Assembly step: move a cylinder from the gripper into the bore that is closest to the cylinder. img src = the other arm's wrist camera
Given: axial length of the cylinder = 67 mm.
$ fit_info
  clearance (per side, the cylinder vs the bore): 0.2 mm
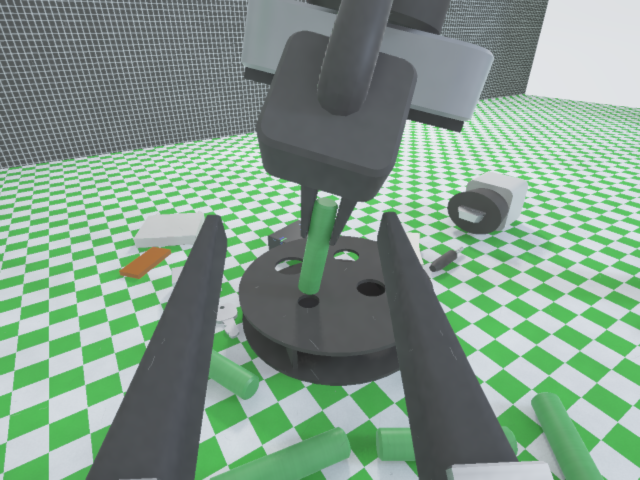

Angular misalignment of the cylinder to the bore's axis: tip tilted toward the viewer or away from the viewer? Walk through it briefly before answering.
If it were straight, the cylinder would be seen about 53° from end-on
It's seen about 52° from end-on
Its rear end leans 53 - 52 = 1° toward the viewer, so its tip points away from the viewer
=> Away
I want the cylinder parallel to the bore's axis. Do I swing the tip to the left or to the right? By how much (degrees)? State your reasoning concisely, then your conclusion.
Tip at (308, 288)
50 mm back along its center line: (321, 226)
If it were straight, that would be at (306, 224)
The difference has a component of 15.0 px to the right
At about 1.6 px/mm, that's 15.0 / 1.6 = 9.4 mm
Its rear end leans asin(9.4 / 50) = 11° that way, so its tip points to the left
=> Right, 11°
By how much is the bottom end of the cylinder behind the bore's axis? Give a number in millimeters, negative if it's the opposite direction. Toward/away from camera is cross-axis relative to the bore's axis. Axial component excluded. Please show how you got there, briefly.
Tip at (308, 288), bore at (308, 300)
Gap along the axis ≈ 4.7 mm
Pushed straight in, it lands at (308, 294)
Its miss has a component of 6.6 px away from the viewer
Scale that way ≈ 0.9 px/mm
Offset = 6.6 / 0.9 = 7.3 mm
=> 7.3
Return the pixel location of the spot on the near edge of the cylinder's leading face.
(308, 294)
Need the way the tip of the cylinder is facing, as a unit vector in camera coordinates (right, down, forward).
[-0.18, 0.84, 0.51]
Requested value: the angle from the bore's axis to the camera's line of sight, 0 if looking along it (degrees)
51°
